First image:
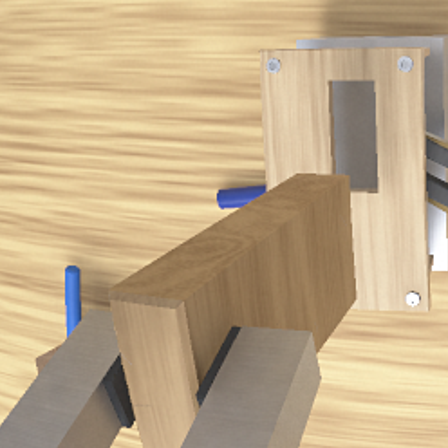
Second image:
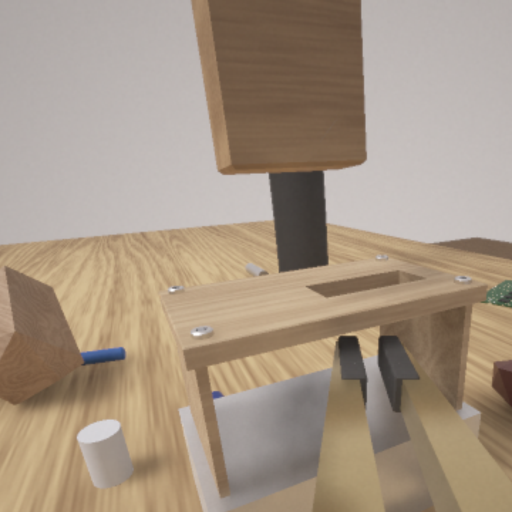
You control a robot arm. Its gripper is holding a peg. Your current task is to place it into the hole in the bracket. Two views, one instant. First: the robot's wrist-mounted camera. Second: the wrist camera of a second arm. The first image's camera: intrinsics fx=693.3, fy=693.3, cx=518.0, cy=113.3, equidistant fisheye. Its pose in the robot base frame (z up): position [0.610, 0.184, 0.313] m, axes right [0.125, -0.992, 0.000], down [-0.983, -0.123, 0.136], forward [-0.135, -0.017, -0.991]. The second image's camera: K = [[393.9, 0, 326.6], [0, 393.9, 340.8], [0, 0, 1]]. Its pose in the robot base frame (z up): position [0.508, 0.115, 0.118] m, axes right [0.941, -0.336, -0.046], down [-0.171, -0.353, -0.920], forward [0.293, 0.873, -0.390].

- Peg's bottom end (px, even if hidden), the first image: [328, 236]
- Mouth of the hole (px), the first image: [353, 137]
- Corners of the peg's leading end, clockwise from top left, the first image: [302, 176], [346, 177], [354, 293], [311, 290]
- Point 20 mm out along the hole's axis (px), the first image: [338, 148]
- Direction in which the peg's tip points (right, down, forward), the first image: [0.06, -0.14, 0.99]
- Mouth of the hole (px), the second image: [366, 282]
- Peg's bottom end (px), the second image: [293, 169]
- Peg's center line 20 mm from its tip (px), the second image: [285, 88]
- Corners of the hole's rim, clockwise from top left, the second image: [304, 286], [399, 270], [427, 278], [326, 297]
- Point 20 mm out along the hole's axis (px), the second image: [366, 221]
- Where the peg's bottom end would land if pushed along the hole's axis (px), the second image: [302, 293]
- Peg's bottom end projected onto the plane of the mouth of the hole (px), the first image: [355, 204]

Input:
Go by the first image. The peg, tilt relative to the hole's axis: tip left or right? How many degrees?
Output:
3.6° right

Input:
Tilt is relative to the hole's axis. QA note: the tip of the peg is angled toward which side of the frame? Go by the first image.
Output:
Right

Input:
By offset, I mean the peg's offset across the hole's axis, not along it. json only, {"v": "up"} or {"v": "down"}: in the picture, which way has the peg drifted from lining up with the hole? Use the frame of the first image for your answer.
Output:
{"v": "down"}

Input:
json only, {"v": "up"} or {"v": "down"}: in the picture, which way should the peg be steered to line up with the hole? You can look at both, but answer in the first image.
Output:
{"v": "up"}

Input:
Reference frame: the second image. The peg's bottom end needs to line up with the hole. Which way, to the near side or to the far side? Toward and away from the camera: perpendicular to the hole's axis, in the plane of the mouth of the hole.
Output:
Far side
